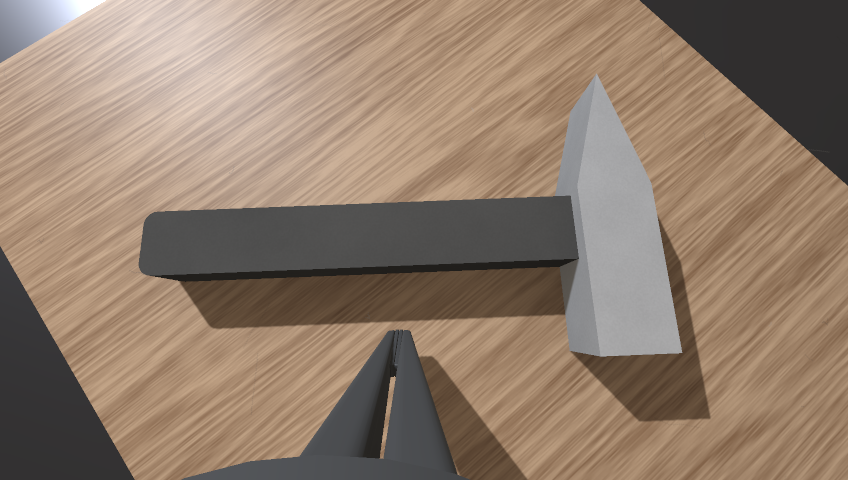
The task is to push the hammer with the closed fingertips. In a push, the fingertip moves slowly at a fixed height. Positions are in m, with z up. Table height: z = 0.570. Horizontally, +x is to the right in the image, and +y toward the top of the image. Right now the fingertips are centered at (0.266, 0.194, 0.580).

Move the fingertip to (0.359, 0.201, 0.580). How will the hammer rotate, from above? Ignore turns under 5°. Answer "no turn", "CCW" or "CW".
CCW

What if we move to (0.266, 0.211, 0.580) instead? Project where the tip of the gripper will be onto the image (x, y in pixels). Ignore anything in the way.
(399, 291)

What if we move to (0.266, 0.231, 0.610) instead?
(395, 224)

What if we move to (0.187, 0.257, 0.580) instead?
(214, 183)
